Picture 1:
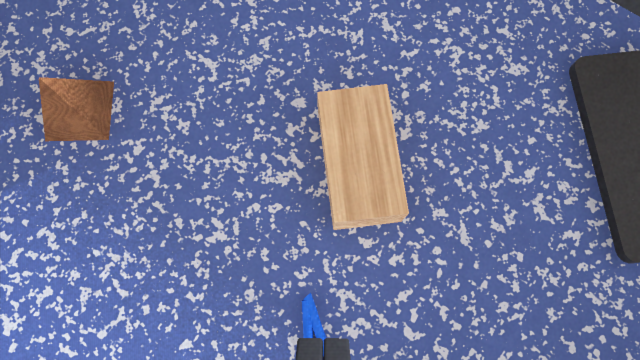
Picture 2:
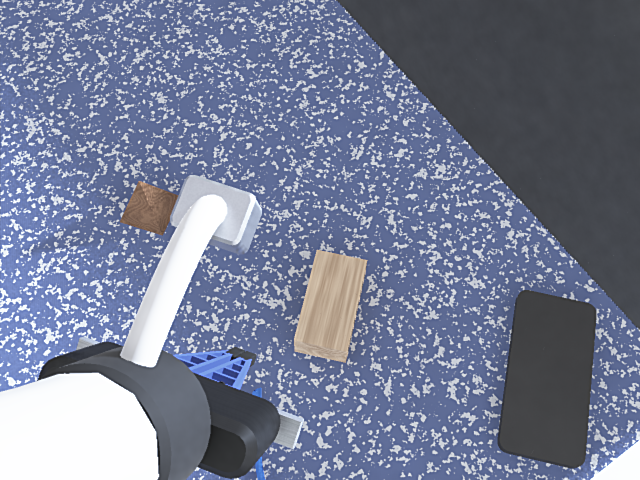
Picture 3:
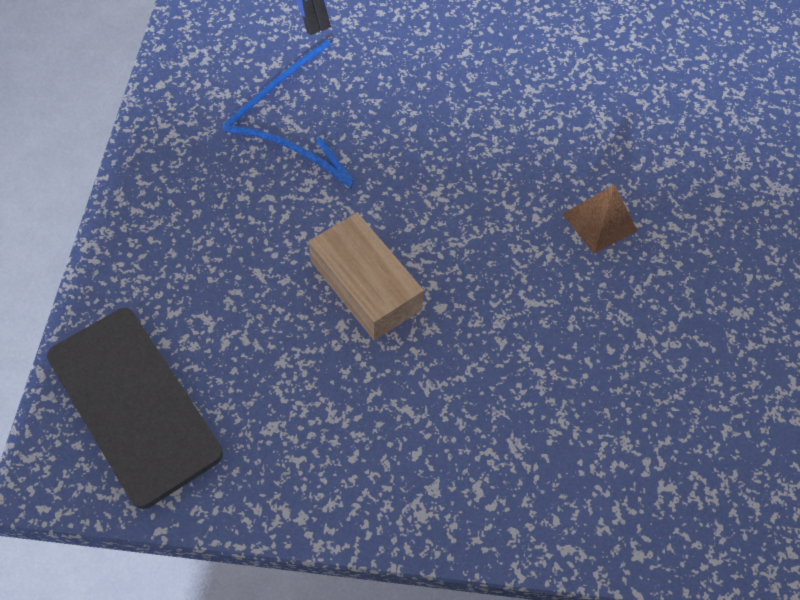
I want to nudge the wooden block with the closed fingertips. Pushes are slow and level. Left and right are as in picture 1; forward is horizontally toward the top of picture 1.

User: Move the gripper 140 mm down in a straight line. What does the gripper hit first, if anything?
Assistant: Nothing
